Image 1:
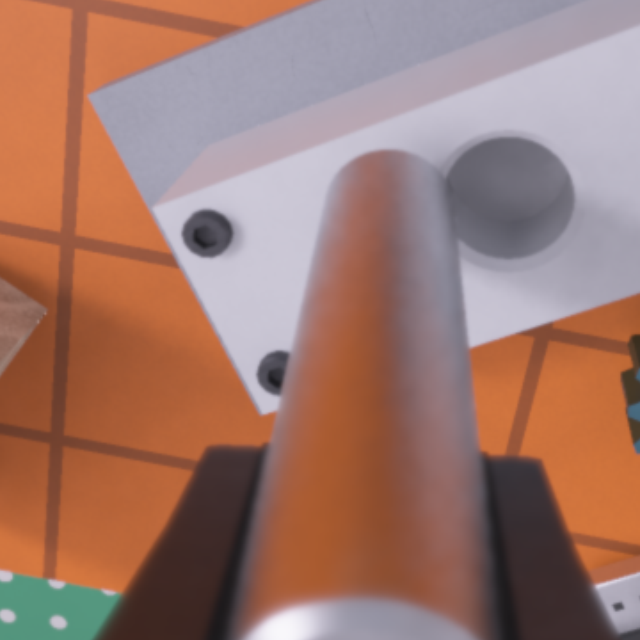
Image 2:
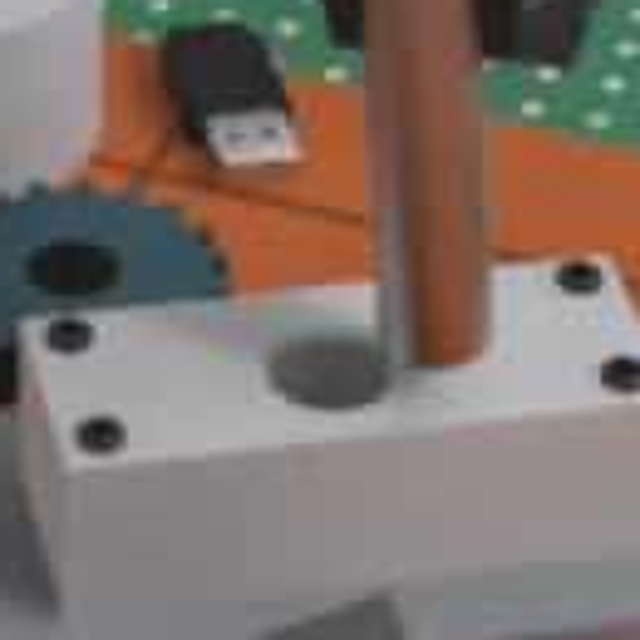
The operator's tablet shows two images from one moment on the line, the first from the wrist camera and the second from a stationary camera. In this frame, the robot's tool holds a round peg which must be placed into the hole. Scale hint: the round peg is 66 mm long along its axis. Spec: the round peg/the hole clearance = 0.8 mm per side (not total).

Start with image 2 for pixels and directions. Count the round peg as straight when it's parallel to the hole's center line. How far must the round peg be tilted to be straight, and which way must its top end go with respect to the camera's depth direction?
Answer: 2 degrees, top end toward the camera

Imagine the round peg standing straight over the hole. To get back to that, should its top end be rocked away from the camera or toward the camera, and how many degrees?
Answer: Toward the camera, 2 degrees.

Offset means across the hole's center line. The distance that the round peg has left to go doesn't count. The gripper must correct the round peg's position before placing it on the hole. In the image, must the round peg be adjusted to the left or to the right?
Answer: To the left

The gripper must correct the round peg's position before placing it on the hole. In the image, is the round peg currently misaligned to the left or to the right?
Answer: To the right

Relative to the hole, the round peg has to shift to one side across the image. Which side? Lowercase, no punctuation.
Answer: left

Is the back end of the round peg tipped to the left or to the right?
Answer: left

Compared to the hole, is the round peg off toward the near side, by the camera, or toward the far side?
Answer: Toward the near side, 4 mm.

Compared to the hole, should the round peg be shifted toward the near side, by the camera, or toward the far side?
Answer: Toward the far side, 4 mm.

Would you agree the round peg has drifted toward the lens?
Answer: Yes
